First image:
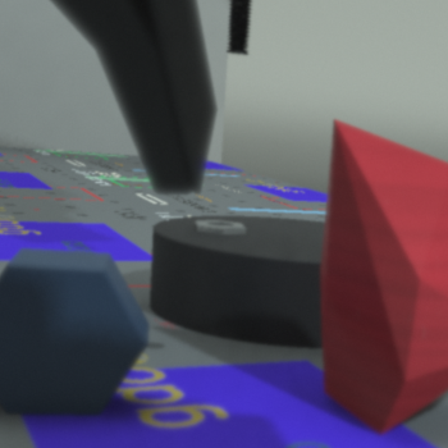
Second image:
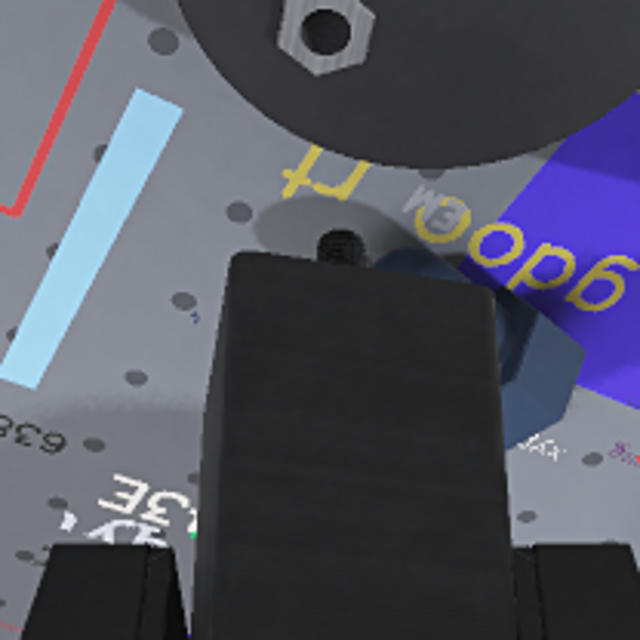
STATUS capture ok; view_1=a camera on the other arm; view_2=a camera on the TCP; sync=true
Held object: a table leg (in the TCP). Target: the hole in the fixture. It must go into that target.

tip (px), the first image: (237, 53)
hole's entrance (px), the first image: (220, 223)
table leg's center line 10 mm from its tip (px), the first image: (240, 13)
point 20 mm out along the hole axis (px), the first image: (224, 150)
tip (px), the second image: (341, 246)
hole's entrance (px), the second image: (325, 32)
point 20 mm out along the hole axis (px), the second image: (324, 118)
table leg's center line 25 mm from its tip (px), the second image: (341, 399)
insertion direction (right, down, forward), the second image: [0.00, -0.81, 0.59]
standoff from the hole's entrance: 45.3 mm
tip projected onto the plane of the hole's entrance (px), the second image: (341, 32)
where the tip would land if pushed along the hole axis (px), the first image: (226, 225)

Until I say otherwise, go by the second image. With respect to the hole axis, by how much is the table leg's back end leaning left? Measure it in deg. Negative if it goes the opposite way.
0

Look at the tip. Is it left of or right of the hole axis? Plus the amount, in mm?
2.3 mm right

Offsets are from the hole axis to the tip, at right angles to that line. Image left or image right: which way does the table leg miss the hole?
Image right
